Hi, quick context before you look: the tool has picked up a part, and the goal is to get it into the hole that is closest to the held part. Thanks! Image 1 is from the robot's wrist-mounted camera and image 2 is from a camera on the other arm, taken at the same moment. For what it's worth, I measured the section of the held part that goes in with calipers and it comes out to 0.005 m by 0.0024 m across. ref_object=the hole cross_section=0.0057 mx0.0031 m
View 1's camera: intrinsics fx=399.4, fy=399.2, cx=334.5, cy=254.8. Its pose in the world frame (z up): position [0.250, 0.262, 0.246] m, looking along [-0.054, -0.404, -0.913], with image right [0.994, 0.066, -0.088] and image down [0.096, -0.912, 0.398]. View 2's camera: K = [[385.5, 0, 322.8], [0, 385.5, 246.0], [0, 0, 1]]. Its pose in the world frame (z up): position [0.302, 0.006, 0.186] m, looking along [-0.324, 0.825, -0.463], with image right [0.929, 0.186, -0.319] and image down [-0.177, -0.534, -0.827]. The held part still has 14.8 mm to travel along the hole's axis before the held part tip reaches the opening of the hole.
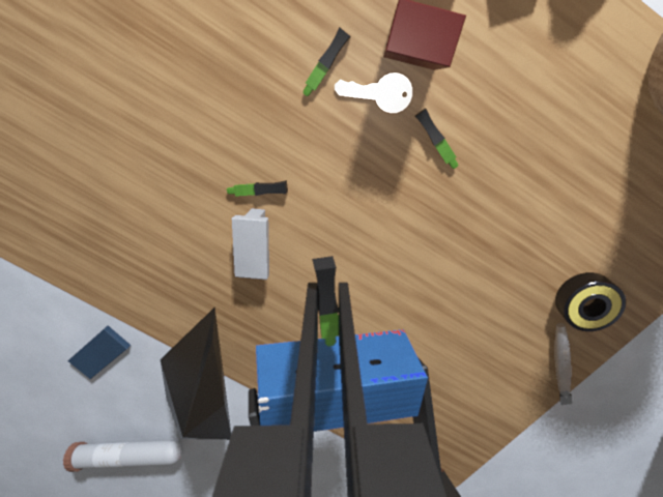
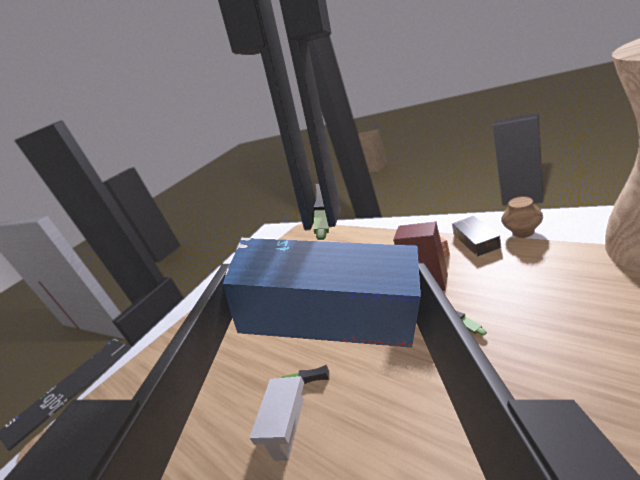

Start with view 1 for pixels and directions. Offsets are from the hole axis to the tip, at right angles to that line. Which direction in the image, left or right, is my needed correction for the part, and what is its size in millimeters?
Right, 4.4 mm
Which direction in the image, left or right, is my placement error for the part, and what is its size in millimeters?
Left, 4.4 mm
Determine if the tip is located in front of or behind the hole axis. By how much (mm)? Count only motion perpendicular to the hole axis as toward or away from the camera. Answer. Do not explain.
1.5 mm in front
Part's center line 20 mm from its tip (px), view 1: [327, 309]
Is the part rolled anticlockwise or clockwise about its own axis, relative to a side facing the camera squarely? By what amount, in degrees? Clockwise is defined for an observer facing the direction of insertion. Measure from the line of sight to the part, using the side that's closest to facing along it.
Hard to tell from this view: somewhere between 2.0° clockwise and 27.0° anticlockwise. A closer look or another angle would help.
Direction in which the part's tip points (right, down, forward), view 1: [0.05, 0.83, 0.55]
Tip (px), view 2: [320, 238]
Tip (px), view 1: [330, 344]
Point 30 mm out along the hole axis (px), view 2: [334, 220]
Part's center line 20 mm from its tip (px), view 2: [322, 213]
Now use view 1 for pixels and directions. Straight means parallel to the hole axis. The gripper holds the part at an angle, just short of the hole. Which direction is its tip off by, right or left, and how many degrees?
Right, 6.0 degrees
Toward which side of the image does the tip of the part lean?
Right
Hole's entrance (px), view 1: [339, 366]
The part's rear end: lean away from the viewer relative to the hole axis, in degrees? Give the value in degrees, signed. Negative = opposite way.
-1.3
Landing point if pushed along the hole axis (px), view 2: [316, 260]
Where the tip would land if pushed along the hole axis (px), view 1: [329, 368]
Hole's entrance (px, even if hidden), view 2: [326, 261]
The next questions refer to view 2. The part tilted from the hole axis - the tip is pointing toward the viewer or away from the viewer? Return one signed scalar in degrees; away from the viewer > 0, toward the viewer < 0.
-1.6
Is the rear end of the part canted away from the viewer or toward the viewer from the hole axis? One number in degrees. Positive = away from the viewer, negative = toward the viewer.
1.6
